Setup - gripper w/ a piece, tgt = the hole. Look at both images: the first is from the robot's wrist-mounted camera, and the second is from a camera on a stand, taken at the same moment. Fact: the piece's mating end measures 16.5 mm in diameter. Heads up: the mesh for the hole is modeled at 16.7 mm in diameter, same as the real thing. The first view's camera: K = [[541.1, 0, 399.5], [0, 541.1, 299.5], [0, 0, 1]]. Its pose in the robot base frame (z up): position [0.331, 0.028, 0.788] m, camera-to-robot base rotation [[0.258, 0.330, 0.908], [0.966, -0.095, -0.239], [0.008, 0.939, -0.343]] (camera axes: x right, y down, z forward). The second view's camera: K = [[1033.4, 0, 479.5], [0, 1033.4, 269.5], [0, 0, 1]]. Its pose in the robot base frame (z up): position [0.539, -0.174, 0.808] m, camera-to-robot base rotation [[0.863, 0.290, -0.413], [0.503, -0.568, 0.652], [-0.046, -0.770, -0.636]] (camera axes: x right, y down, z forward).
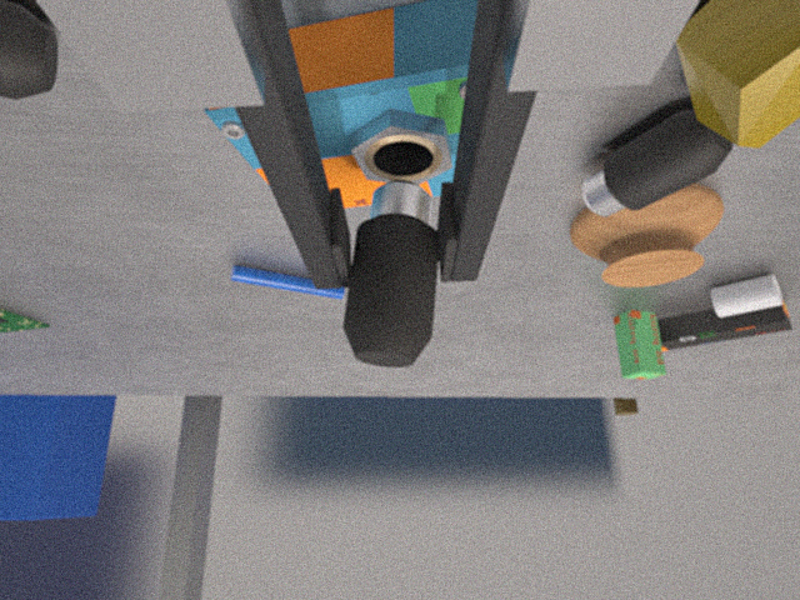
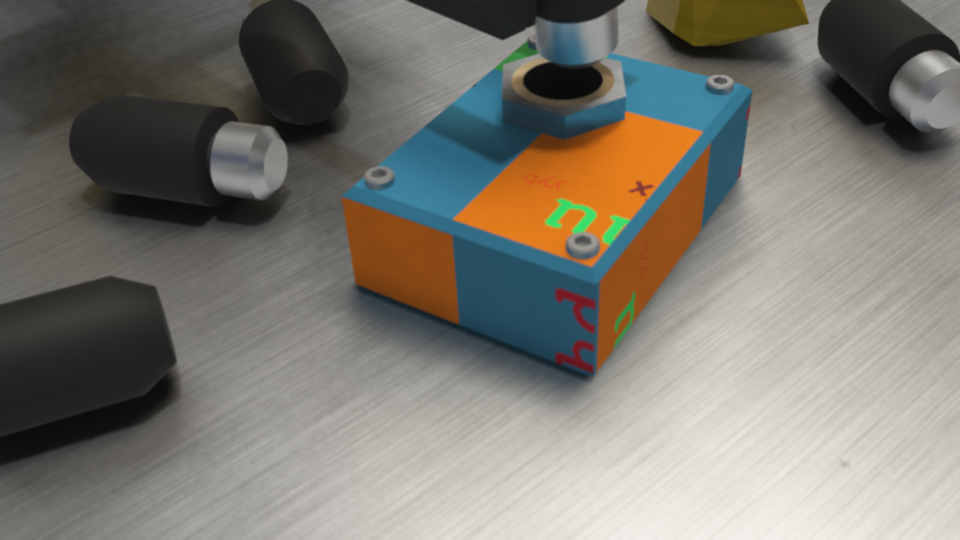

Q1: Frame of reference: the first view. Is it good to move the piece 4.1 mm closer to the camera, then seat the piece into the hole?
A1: No. Tilt the piece's back end 6 degrees right, pivoting on its tip. Then make that move, and push it straight in.
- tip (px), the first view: [403, 191]
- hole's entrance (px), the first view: [403, 159]
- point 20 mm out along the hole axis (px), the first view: [404, 224]
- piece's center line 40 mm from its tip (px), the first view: [387, 329]
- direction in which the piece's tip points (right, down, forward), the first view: [0.10, -0.93, 0.35]
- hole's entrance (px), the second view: [562, 79]
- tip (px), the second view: [578, 52]
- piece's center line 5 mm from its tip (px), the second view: [576, 30]
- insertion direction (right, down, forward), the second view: [0.05, 0.77, 0.64]
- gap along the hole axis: 7.7 mm
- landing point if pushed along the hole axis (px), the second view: [577, 86]
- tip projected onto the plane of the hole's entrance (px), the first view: [403, 167]
